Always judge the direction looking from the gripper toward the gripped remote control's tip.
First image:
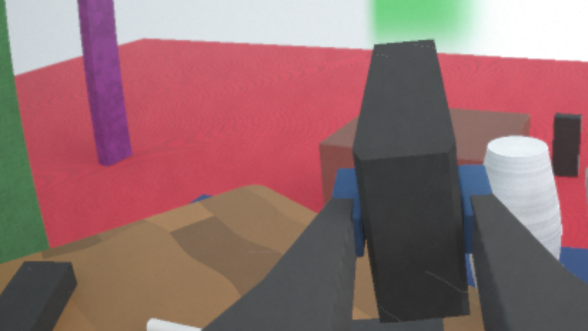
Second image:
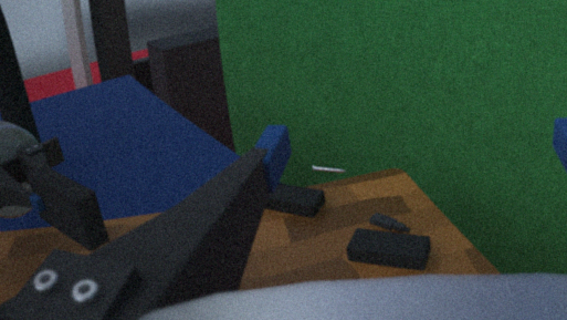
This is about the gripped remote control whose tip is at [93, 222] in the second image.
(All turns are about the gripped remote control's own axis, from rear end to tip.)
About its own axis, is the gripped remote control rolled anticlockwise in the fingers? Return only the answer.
yes

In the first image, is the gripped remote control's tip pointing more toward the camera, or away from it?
away

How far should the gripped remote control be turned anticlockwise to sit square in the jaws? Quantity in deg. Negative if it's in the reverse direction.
-4.1
